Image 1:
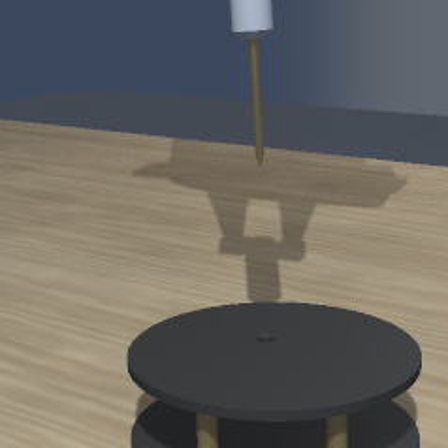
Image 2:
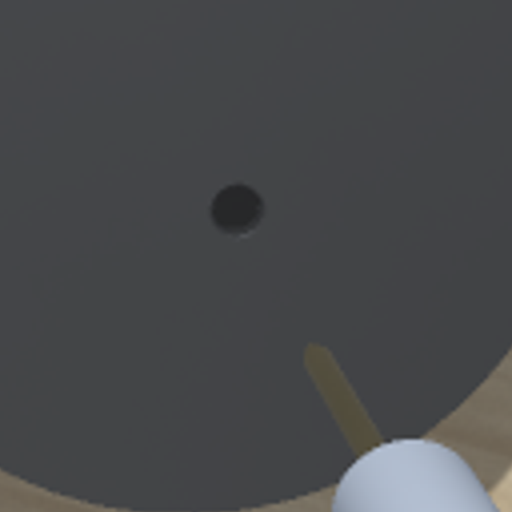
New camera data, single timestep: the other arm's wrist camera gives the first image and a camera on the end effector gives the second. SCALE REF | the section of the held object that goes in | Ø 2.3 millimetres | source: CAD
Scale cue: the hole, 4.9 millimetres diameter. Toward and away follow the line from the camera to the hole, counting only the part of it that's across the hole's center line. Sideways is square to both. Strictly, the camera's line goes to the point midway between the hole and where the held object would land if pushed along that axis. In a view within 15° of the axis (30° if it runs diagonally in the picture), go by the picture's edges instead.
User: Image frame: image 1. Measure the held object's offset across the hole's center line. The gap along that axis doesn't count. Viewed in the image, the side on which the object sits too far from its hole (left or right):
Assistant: Left
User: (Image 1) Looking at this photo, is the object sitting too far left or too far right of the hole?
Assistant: It's sitting too far left.
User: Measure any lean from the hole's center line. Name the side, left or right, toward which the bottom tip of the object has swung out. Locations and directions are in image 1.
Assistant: right
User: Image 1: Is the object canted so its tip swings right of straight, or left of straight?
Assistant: Right
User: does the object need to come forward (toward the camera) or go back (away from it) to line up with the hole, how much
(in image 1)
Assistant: back, 2 mm
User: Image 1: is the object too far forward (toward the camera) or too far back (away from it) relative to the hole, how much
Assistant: too far forward, 2 mm
